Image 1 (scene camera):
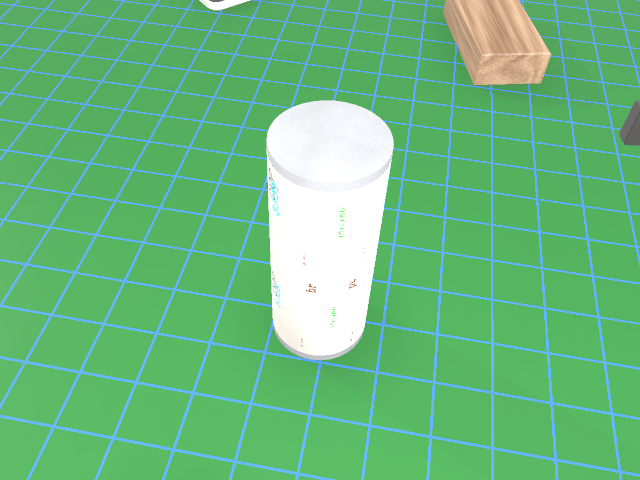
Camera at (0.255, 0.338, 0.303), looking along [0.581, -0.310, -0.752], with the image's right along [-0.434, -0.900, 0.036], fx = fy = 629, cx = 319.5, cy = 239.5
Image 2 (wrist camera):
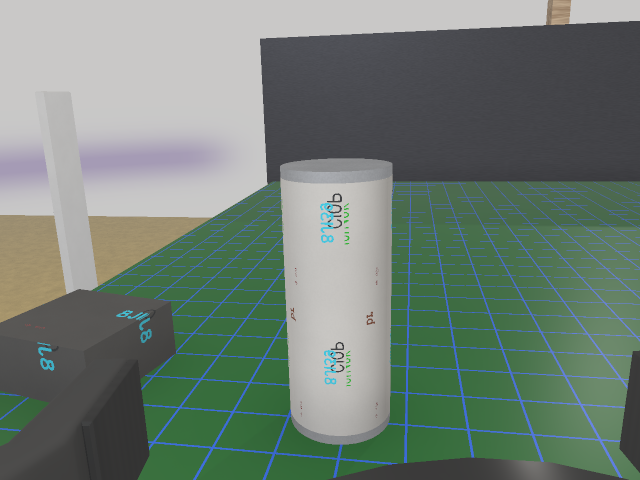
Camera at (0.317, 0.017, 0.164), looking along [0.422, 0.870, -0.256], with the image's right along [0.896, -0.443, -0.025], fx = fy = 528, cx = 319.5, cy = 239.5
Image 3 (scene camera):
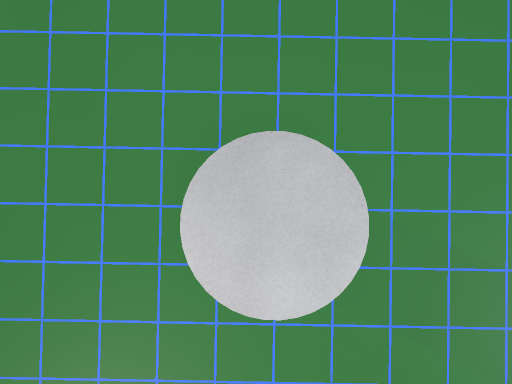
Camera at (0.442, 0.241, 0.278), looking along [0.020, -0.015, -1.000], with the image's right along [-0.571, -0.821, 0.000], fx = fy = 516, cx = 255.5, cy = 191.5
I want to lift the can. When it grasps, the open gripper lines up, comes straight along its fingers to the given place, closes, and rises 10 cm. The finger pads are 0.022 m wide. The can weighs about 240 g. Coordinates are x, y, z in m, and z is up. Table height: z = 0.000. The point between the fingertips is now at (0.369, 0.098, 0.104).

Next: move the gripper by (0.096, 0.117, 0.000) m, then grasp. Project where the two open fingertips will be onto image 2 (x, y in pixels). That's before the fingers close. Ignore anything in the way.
(316, 230) and (522, 225)

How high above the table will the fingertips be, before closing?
0.104 m

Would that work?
No.
